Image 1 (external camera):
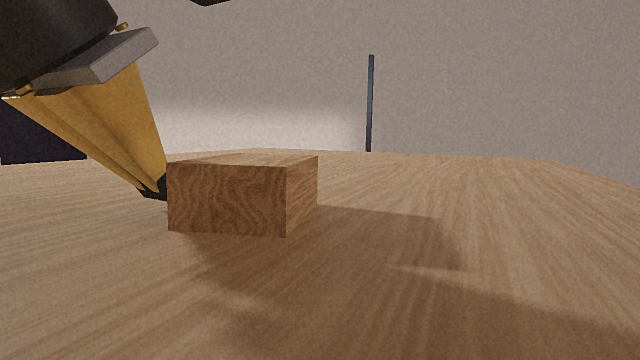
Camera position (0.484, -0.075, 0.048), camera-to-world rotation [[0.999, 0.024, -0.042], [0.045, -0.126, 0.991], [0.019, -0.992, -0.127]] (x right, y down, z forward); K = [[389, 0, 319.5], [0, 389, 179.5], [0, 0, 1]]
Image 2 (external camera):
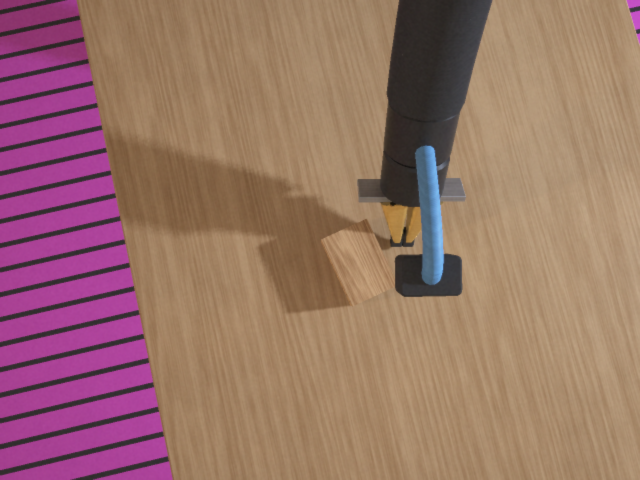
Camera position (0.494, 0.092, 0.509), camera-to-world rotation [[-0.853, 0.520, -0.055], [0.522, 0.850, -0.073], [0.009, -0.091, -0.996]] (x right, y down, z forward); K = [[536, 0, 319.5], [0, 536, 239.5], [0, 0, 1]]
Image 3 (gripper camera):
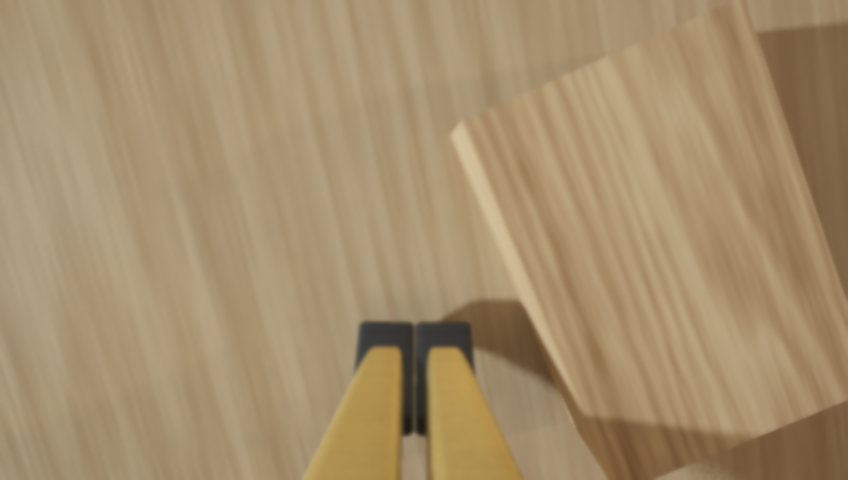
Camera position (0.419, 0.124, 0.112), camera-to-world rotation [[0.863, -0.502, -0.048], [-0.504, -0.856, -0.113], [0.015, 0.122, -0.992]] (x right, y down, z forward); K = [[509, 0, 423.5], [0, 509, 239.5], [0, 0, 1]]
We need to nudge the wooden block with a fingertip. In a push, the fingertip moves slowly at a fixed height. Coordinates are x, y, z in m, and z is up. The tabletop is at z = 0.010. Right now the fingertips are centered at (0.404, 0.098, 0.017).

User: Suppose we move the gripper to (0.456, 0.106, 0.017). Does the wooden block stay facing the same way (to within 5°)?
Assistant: No.

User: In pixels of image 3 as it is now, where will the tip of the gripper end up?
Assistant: (637, 161)

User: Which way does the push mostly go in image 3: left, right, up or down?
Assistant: right
